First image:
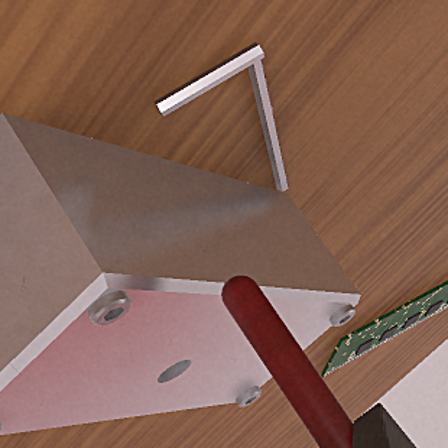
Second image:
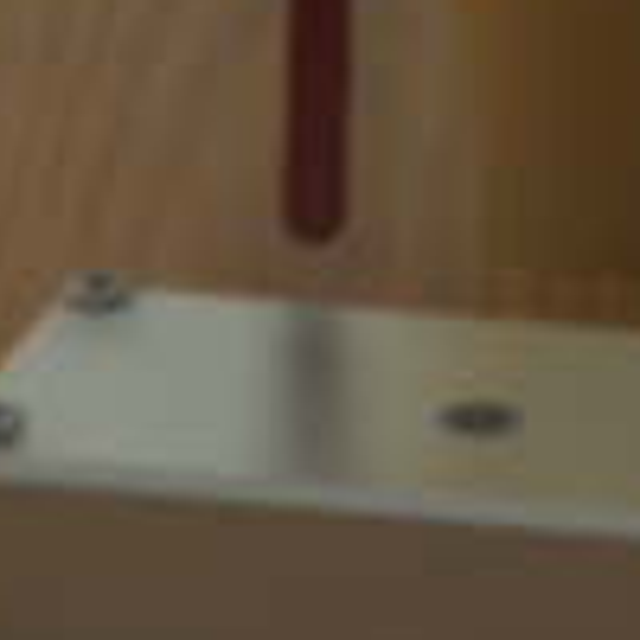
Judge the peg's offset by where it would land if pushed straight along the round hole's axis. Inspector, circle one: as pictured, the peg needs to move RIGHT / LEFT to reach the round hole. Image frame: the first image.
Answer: Left
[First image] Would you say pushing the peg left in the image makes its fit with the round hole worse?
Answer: No
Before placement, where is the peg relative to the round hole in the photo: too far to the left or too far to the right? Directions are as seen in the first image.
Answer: It's too far to the right.
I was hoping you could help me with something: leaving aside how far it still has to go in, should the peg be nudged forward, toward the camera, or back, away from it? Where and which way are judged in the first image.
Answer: back
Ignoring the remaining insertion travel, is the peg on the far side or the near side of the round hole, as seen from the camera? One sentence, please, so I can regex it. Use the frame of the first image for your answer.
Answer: It is on the near side.
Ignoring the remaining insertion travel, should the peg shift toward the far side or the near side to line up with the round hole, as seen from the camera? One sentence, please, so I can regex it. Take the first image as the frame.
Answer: It should shift toward the far side.
